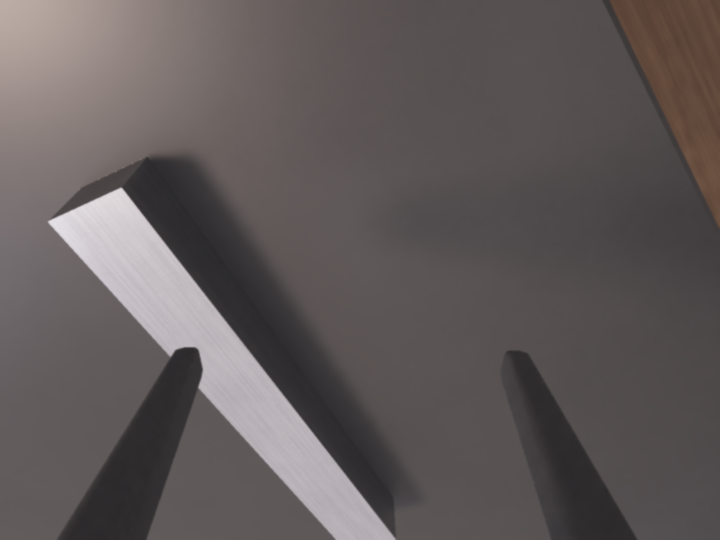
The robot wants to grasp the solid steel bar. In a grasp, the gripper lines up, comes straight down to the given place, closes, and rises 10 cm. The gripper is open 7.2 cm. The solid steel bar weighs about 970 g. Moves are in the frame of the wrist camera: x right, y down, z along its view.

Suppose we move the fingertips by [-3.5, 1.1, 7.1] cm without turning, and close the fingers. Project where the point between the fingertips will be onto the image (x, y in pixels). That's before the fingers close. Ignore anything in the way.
[261, 356]

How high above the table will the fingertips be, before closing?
1.4 cm

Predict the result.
It swings in the fingers, since they grip too far from its center of mass.
